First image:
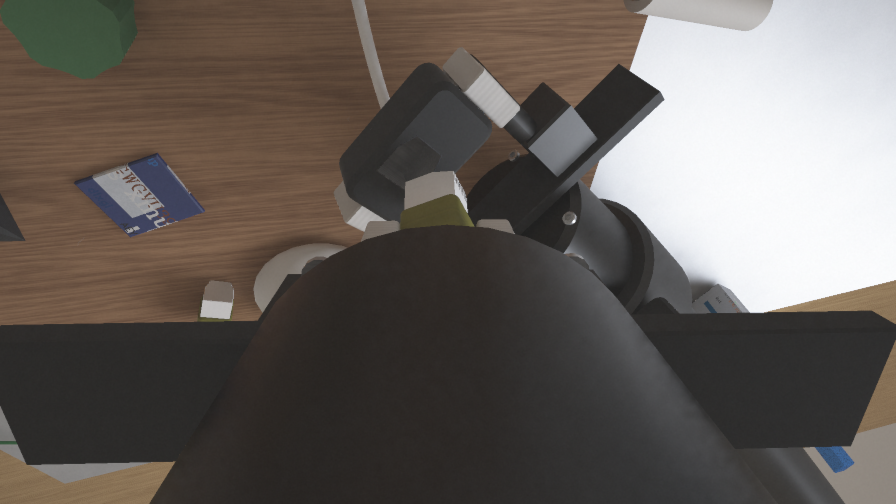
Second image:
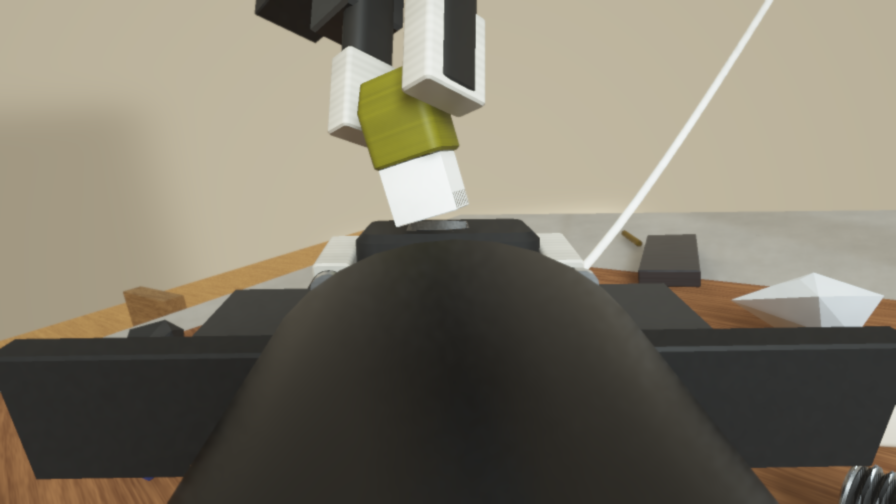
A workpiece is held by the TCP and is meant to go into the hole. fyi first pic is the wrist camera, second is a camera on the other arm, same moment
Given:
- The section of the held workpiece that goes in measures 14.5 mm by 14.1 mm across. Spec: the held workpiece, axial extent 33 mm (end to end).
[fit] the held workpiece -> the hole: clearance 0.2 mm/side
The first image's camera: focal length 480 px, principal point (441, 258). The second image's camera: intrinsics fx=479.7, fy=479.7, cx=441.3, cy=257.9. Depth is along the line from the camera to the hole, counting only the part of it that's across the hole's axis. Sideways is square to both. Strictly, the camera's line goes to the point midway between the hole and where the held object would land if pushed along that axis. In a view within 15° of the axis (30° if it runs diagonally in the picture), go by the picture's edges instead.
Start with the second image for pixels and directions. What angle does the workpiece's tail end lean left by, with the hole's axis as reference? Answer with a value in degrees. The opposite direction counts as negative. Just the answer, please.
16

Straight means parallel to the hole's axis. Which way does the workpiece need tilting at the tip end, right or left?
Left

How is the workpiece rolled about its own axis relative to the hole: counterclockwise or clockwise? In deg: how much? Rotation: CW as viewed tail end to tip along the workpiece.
Clockwise, 20°

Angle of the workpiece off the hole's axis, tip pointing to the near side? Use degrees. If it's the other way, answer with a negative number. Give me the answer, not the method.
6

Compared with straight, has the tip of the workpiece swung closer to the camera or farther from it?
closer

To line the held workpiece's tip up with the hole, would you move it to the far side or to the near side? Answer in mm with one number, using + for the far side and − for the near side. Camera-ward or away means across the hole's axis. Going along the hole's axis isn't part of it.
10

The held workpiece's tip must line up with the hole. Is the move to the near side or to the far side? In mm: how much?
Far side, 10 mm
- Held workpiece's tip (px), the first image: (437, 190)
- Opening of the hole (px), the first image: (412, 165)
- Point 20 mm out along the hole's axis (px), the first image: (430, 201)
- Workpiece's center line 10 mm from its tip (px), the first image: (438, 212)
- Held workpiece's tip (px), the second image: (435, 215)
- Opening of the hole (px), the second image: (438, 225)
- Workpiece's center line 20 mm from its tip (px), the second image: (410, 132)
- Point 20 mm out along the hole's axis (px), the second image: (437, 145)
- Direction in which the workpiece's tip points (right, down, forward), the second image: [0.29, 0.95, 0.13]
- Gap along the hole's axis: 4 mm
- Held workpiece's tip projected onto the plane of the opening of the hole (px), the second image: (435, 231)
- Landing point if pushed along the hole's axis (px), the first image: (433, 183)

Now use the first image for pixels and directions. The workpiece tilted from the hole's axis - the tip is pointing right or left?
Right

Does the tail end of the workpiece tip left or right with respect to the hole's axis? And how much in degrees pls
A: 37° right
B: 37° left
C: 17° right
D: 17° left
D
